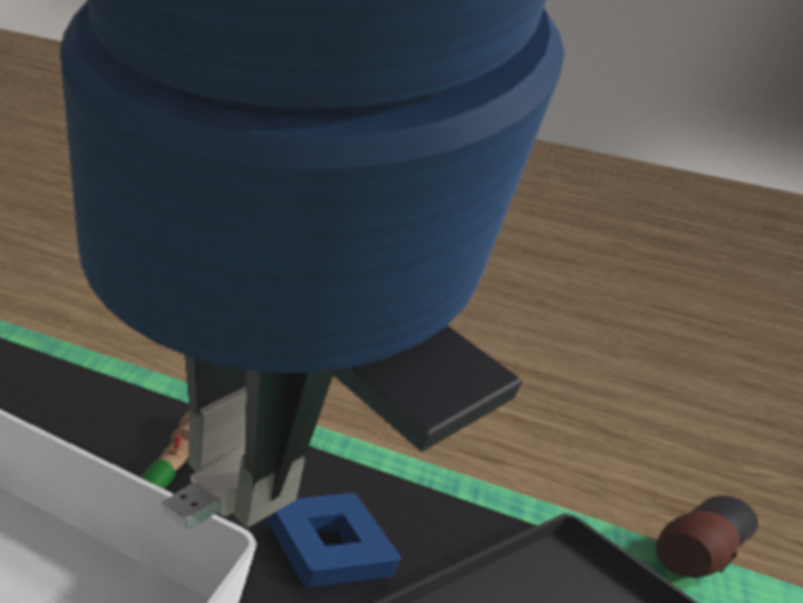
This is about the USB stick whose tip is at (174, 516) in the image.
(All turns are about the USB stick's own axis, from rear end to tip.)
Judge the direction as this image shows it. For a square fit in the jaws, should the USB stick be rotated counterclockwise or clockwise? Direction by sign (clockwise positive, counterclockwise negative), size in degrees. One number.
20.9

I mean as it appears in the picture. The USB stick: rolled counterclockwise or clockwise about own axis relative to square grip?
Counterclockwise

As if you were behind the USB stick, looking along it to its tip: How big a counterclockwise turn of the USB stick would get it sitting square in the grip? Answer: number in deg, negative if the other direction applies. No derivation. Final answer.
20.9
